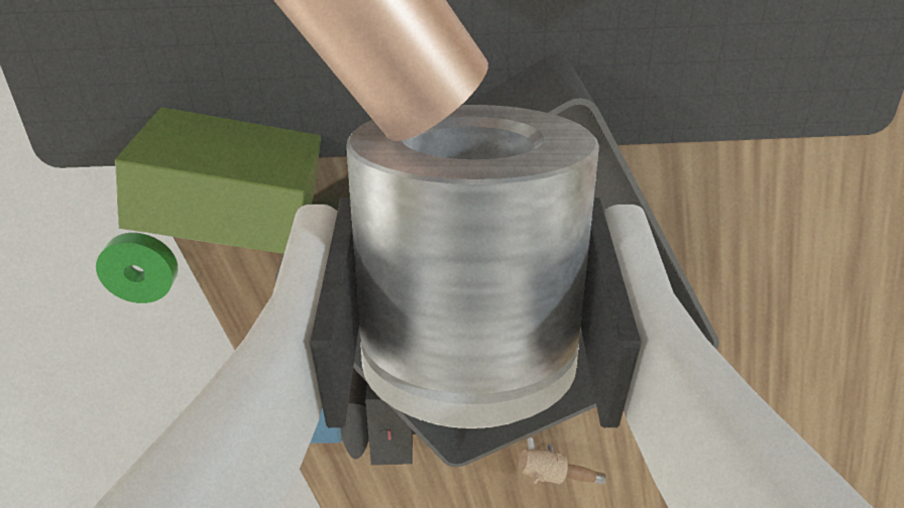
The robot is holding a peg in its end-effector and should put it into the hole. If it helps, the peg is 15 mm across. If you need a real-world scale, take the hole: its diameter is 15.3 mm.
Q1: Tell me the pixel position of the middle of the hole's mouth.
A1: (472, 136)

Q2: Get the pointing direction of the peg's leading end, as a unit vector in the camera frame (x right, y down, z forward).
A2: [0.57, 0.66, 0.48]

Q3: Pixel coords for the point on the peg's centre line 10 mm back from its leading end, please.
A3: (384, 30)

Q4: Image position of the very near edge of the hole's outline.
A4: (473, 156)

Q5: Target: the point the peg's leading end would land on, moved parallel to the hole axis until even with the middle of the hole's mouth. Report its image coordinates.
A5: (436, 134)

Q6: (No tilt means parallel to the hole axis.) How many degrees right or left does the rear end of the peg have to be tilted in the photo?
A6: 35.0° right.

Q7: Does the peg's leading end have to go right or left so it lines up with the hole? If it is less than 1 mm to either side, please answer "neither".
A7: right

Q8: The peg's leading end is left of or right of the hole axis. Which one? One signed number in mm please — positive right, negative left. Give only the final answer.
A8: -4

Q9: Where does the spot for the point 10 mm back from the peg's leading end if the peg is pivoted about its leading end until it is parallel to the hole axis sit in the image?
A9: (435, 10)

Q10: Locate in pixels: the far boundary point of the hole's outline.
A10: (470, 118)

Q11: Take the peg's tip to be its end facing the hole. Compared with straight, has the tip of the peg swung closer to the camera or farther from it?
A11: farther

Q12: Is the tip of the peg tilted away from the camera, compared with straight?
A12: Yes
